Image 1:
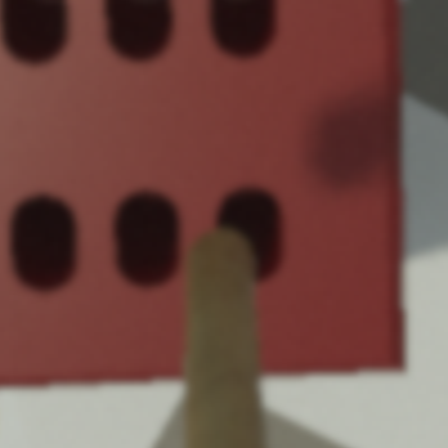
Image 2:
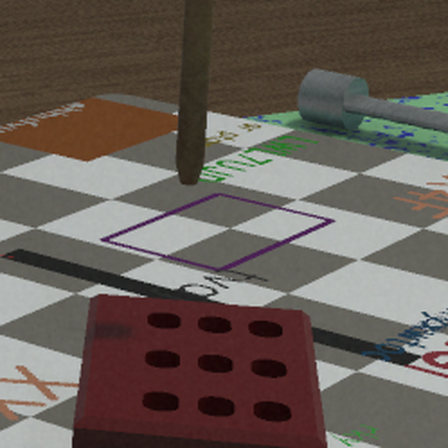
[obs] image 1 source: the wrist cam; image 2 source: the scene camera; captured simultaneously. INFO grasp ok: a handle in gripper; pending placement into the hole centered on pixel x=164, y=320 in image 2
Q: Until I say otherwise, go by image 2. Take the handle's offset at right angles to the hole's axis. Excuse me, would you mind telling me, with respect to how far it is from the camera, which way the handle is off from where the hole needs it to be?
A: Too near the camera
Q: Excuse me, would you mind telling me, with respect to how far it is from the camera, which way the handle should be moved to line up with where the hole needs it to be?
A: Farther from the camera
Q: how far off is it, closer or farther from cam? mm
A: closer, 5 mm
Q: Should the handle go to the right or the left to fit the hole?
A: It should go to the left.
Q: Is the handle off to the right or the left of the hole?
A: It's off to the right.
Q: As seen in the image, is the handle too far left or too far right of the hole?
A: Too far right
